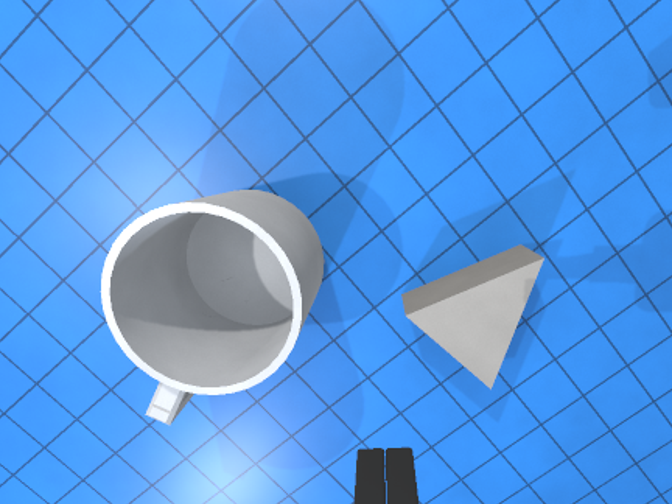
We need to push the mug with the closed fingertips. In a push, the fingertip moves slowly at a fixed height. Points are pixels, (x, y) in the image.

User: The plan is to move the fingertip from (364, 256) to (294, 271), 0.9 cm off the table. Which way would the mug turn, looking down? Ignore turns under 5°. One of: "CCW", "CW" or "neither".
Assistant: neither
